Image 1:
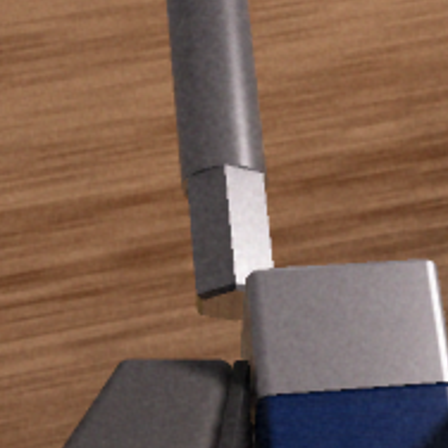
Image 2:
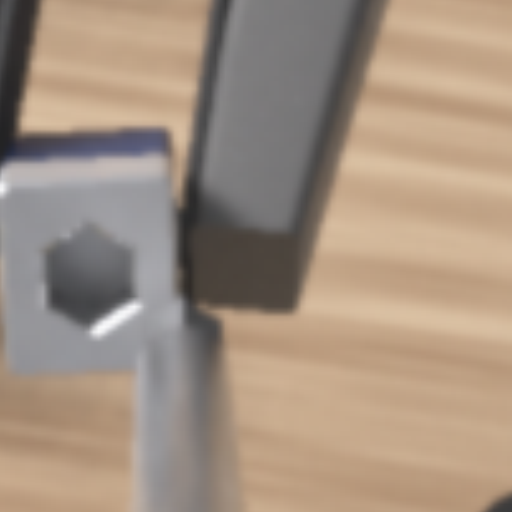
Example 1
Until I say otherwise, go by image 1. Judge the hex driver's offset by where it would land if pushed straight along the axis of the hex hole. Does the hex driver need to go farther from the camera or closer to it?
Closer to the camera, by 3.7 mm.
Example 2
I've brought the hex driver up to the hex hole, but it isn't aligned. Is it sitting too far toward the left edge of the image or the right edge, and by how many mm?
The left edge, 6.9 mm
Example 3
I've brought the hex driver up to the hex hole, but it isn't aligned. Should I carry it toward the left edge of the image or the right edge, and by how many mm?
The right edge, 6.9 mm
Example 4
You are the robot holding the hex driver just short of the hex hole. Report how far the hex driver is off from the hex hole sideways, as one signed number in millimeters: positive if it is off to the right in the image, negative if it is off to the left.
-6.9 mm
